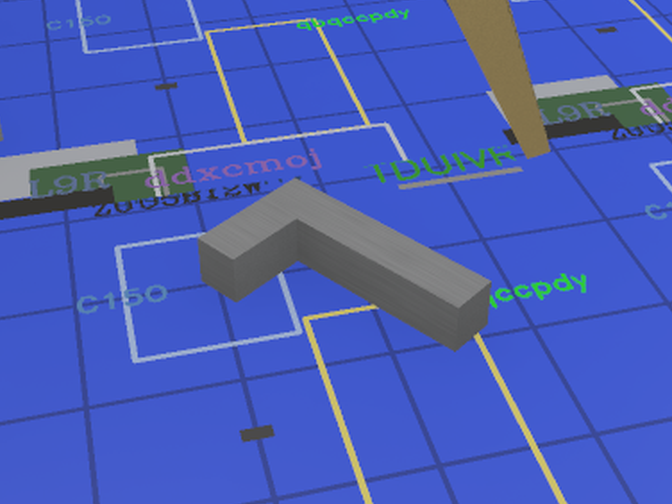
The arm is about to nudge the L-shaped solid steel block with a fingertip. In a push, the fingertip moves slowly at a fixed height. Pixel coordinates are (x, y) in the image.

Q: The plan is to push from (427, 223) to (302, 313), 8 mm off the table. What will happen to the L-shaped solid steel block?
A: It slides, and turns clockwise by about 50° (seen from above).
